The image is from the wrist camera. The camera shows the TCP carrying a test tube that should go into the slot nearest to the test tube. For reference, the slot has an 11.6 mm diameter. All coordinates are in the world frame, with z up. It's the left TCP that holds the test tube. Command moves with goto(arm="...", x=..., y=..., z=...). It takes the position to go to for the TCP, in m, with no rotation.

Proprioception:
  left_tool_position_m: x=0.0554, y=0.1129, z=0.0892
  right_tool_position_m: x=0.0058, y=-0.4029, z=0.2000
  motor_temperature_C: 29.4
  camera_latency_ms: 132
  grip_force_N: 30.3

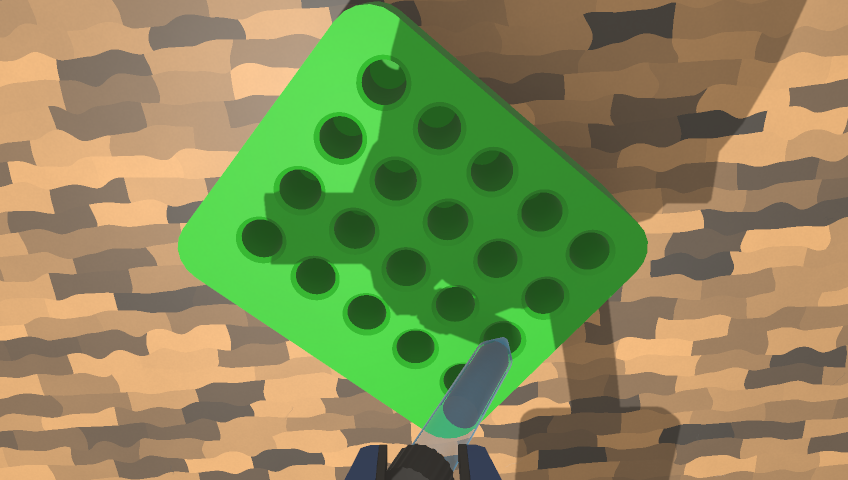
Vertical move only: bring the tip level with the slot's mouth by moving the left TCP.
goto(arm="left", x=0.0554, y=0.1129, z=0.0872)
